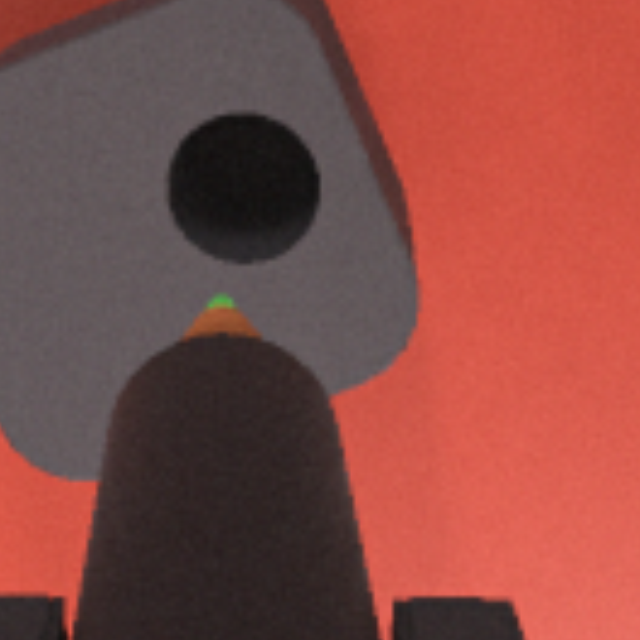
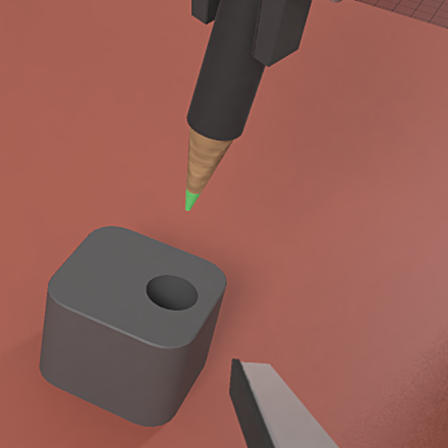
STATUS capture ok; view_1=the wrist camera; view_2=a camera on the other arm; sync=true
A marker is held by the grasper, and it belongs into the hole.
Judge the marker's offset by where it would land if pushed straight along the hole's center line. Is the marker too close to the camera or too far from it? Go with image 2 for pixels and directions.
Too close
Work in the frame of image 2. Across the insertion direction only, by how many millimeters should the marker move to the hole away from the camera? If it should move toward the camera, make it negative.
+2.0 mm
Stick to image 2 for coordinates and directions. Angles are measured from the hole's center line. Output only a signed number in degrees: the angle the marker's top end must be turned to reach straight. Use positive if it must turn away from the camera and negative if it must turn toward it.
3
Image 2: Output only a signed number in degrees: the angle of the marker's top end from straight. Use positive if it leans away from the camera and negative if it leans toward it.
-3
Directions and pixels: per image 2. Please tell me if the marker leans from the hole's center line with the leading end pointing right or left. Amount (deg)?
4° left
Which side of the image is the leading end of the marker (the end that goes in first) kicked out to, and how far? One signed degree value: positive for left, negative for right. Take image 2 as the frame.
4°
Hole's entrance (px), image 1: (243,188)
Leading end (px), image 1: (221,304)
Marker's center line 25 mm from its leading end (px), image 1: (222,398)
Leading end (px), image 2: (187,209)
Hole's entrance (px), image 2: (171,292)
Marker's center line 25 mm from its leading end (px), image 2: (206,149)
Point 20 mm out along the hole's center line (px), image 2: (181,249)
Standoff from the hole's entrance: 38.7 mm
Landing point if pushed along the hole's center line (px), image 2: (168,295)
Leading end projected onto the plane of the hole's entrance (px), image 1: (247,205)
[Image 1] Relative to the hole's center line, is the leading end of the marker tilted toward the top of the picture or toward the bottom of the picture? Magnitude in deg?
0°
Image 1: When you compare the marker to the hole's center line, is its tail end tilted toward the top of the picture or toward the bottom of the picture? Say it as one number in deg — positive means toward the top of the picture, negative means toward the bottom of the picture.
0
